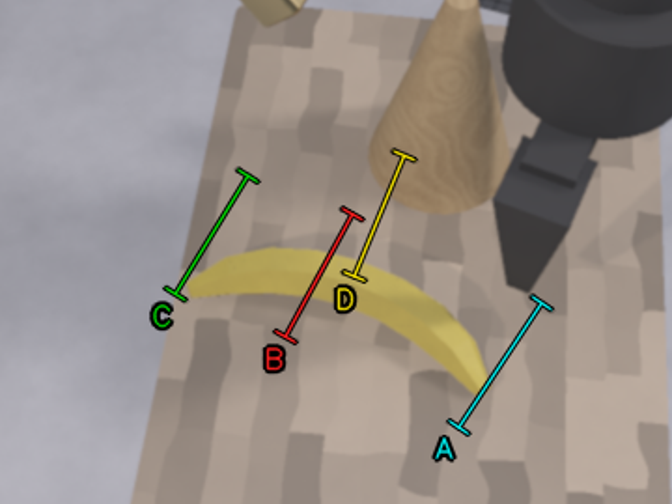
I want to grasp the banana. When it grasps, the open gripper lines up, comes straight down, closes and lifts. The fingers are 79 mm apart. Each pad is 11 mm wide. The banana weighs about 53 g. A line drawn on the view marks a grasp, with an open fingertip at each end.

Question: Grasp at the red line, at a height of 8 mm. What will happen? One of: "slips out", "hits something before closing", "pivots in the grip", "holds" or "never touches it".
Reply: holds
